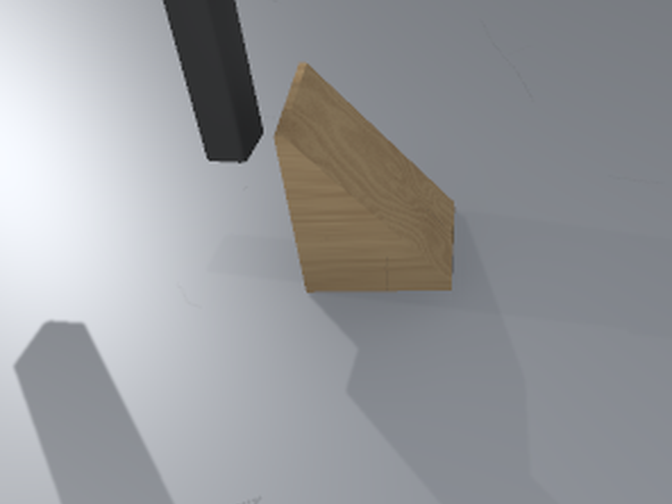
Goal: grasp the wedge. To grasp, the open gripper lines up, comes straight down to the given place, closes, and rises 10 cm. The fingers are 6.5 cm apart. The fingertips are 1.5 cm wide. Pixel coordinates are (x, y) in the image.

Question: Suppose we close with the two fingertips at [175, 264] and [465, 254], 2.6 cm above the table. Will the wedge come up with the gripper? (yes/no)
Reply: no
